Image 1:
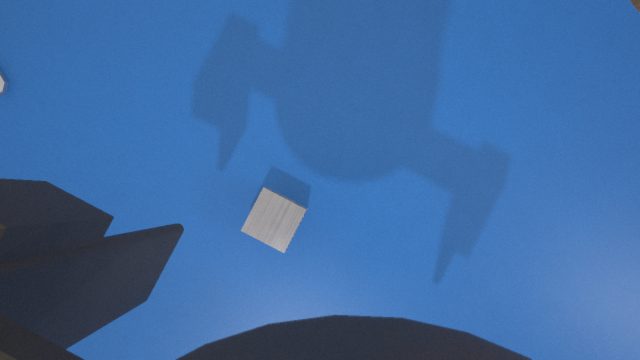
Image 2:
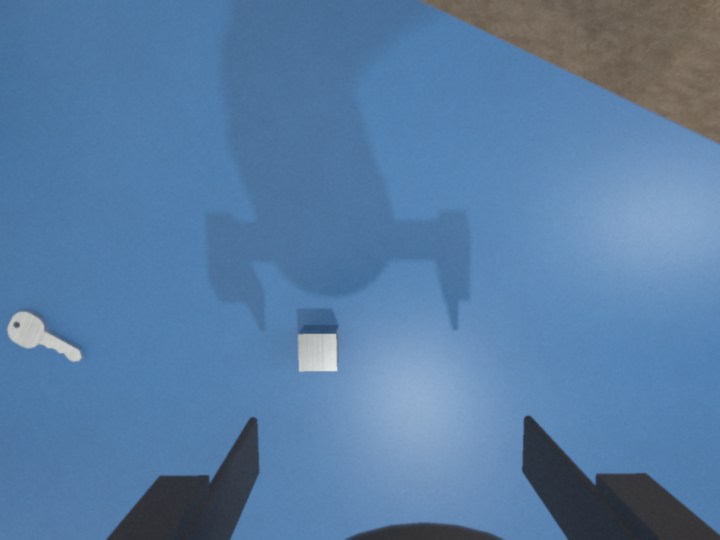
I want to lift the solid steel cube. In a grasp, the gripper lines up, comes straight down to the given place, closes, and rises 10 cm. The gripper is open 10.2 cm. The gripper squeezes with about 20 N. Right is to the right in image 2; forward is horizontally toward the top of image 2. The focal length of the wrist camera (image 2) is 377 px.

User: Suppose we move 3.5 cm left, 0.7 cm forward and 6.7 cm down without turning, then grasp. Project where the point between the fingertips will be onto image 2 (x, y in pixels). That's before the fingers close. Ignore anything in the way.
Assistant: (319, 366)

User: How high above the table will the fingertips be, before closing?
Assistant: 1.0 cm

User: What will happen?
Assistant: It's held firmly, and lifts cleanly.

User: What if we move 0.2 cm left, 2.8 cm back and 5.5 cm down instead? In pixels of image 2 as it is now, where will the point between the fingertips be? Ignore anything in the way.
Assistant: (379, 437)

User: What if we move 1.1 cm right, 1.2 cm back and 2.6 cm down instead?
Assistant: (410, 438)

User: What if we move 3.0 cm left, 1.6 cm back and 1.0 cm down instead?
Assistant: (316, 467)

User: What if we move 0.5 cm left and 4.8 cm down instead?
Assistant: (374, 392)
